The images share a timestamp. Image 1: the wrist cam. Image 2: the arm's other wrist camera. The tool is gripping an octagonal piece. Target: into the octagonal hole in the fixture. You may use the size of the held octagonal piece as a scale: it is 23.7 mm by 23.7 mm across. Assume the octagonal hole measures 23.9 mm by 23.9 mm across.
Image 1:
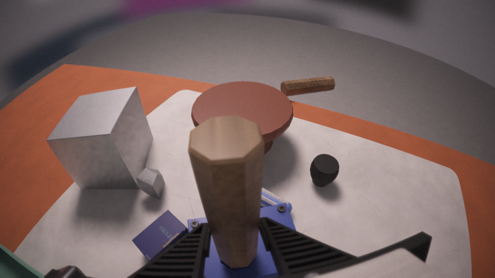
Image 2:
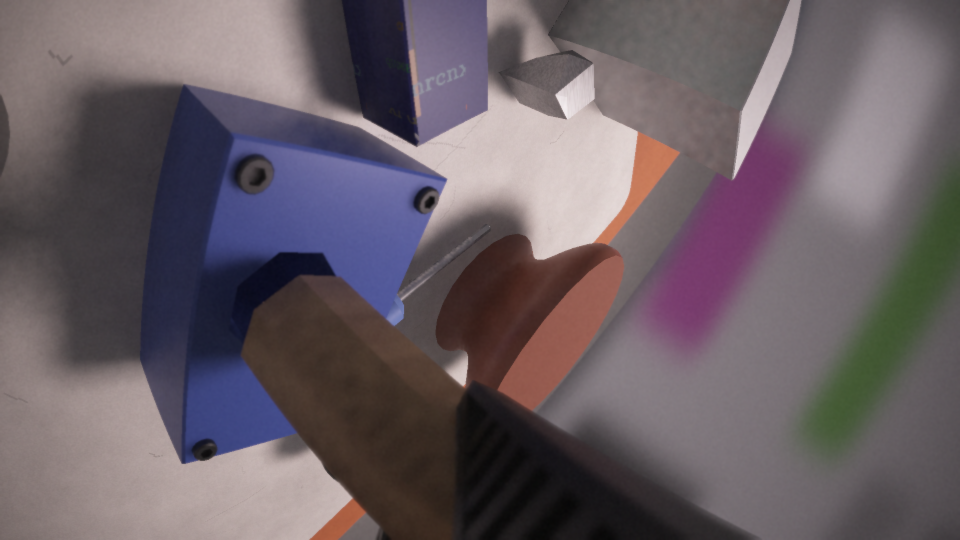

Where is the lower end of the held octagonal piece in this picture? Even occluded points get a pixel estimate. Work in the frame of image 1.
[237, 251]
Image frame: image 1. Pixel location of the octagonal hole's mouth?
[236, 253]
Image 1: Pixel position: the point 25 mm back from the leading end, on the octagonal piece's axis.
[235, 235]
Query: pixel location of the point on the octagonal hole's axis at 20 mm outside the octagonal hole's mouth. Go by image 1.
[235, 242]
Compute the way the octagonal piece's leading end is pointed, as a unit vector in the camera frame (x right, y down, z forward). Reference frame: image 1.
[0.01, 0.77, 0.64]
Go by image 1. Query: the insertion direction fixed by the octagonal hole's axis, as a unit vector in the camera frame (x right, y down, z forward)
[0.00, 0.74, 0.67]
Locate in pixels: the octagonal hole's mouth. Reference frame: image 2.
[286, 304]
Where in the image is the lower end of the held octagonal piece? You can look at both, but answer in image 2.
[297, 326]
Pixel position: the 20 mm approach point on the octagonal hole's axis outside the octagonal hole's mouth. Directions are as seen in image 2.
[340, 370]
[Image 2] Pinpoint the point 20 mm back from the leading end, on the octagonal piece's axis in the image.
[361, 397]
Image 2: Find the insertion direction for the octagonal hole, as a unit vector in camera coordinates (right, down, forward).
[-0.72, -0.52, 0.46]
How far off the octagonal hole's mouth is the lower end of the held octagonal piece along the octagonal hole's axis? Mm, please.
6.3 mm
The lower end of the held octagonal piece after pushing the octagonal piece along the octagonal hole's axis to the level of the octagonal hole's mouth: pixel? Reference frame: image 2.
[282, 307]
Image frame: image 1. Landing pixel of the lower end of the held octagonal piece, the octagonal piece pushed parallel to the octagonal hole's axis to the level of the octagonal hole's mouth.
[237, 254]
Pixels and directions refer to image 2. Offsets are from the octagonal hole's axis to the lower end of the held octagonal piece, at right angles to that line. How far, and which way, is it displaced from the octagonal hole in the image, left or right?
0.9 mm left
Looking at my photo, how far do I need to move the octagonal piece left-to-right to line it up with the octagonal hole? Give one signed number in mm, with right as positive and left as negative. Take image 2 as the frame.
+0.9 mm
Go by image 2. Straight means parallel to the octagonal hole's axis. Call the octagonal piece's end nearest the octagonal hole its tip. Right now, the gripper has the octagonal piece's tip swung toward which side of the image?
Left
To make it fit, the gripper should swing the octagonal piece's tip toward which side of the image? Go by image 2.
Right
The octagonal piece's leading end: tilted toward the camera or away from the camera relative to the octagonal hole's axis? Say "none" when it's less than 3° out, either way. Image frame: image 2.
none
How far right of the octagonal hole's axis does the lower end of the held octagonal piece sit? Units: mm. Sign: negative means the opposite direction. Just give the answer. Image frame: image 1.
0.6
